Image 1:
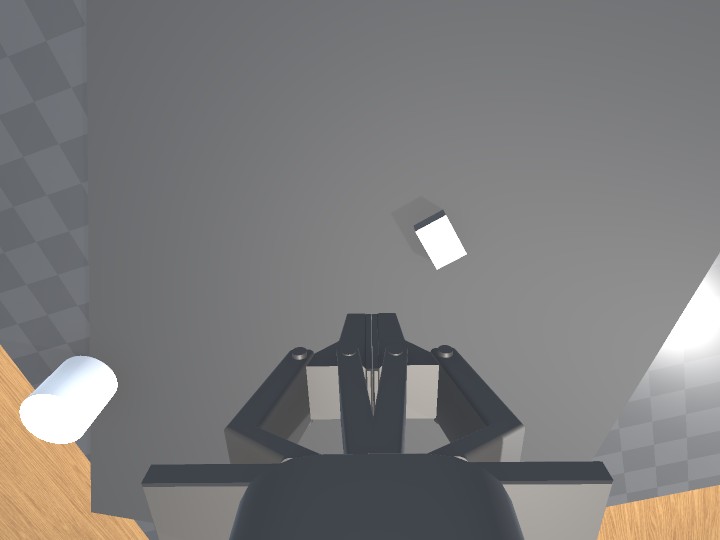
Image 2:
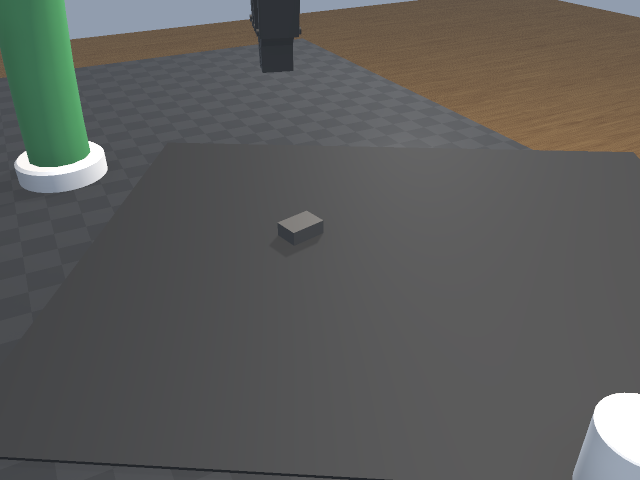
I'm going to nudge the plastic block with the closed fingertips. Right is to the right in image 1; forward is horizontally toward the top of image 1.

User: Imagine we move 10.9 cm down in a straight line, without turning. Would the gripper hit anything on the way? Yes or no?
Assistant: No
